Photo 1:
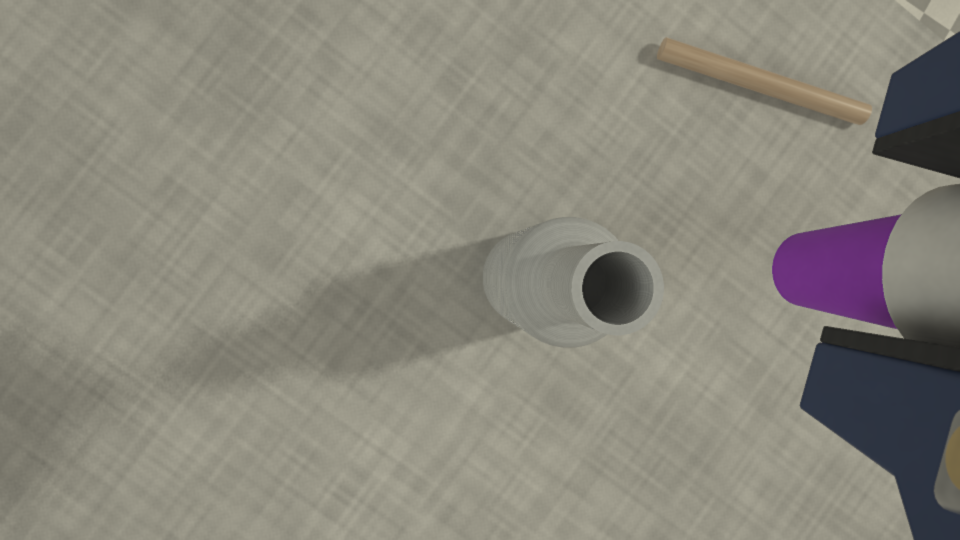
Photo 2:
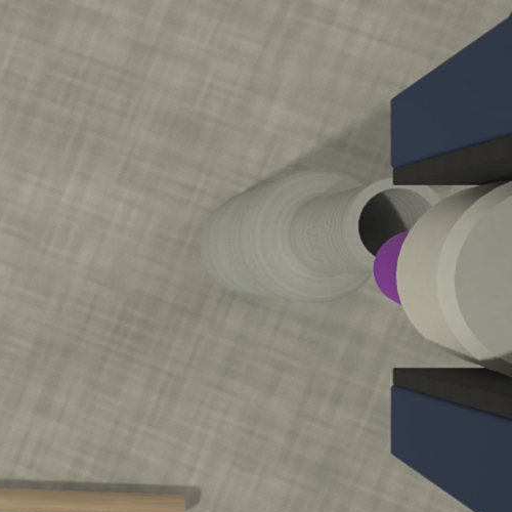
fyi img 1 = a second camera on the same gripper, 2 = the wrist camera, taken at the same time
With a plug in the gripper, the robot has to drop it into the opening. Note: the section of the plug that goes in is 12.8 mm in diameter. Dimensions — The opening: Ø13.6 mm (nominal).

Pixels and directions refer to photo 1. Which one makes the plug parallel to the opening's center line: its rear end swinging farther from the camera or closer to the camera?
closer
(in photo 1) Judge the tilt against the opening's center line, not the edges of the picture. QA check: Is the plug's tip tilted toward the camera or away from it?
The tip is tilted 8° toward the camera.
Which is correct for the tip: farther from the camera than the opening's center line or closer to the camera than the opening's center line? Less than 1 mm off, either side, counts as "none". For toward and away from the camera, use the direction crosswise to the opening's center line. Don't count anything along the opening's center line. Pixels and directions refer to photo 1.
farther
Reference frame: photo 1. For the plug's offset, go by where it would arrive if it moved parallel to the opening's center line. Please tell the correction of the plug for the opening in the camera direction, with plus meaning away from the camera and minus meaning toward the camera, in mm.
-15.0 mm
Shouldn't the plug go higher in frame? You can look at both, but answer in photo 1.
No
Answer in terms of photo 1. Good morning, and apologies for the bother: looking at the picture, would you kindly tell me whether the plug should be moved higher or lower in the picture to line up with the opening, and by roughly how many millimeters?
Lower, by 4.6 mm
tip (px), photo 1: (804, 269)
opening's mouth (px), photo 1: (618, 288)
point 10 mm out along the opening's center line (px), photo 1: (636, 290)
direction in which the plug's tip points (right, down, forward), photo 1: [-0.22, -0.02, 0.97]
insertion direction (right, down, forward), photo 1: [-0.09, -0.01, 1.00]
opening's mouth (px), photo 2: (397, 225)
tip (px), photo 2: (414, 268)
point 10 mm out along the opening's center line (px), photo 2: (427, 221)
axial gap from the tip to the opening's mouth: 33.1 mm
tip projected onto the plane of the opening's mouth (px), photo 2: (318, 268)
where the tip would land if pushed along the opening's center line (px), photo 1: (697, 268)
